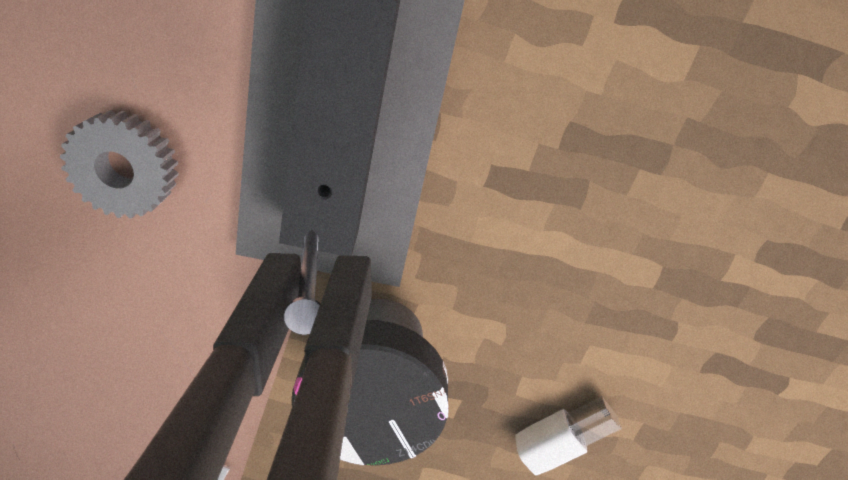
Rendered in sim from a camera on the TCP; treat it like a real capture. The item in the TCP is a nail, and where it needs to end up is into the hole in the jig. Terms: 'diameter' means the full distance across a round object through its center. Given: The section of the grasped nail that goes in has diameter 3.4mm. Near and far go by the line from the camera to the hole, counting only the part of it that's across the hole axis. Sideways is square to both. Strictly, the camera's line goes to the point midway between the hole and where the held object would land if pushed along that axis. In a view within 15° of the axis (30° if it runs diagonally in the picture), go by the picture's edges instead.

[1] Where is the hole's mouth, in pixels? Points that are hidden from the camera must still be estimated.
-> [323, 191]
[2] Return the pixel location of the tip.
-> [312, 230]
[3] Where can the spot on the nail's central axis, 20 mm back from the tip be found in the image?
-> [309, 263]
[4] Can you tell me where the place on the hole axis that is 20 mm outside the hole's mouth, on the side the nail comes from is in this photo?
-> [309, 222]
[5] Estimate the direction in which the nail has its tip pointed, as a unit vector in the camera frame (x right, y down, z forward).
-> [-0.14, -0.38, 0.91]
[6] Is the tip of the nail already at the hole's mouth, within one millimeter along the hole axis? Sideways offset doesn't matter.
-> no
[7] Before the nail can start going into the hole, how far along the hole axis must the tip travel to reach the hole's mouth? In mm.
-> 18.7 mm
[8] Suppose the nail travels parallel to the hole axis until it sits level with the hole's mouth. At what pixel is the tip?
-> [325, 201]
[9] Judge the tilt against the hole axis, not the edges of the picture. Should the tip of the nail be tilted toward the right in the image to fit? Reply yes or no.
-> yes
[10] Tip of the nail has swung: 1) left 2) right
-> 1
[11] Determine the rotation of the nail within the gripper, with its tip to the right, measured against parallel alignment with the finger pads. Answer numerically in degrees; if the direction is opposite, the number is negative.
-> -10
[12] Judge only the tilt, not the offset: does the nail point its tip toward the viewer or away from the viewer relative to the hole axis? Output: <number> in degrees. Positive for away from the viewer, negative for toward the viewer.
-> 8
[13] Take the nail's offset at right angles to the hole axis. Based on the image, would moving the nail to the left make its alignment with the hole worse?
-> No
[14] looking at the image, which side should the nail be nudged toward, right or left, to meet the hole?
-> left
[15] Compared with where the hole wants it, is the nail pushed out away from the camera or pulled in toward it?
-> Pushed out
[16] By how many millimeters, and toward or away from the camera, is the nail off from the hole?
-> 2.6 mm away from the camera.
